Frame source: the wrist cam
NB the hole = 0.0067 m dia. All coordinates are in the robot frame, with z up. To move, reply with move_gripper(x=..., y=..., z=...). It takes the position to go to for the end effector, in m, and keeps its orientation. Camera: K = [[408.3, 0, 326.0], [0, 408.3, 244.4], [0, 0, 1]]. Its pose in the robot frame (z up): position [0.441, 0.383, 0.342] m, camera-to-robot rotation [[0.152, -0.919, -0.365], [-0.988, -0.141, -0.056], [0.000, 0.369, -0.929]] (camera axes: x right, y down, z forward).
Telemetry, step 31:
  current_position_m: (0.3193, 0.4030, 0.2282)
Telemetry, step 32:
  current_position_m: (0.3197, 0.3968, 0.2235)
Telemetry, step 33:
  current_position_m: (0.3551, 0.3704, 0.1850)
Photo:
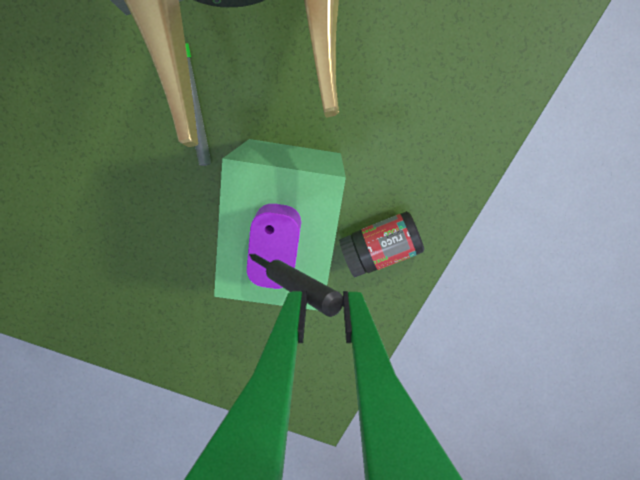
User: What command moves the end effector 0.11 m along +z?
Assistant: move_gripper(x=0.3551, y=0.3704, z=0.2950)
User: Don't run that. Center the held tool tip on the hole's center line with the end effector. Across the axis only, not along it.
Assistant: move_gripper(x=0.3580, y=0.3638, z=0.1850)
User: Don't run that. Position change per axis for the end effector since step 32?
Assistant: (0.0354, -0.0264, -0.0385)
